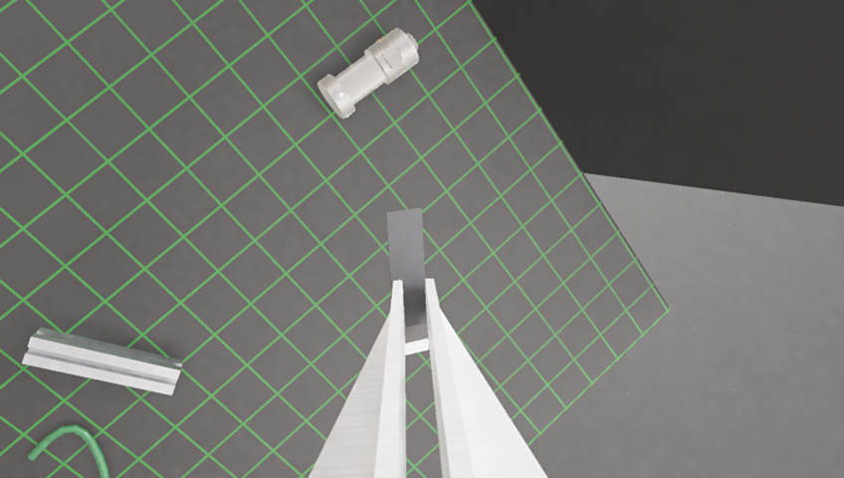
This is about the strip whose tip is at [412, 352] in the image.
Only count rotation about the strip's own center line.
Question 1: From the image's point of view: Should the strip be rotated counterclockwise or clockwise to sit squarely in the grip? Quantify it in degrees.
22 degrees clockwise
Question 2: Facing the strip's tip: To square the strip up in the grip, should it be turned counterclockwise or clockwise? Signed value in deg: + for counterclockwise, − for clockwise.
22
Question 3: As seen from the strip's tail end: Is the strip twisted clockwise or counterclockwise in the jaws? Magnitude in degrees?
22 degrees counterclockwise
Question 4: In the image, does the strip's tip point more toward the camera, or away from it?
away
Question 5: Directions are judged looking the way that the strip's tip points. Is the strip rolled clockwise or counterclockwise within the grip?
counterclockwise
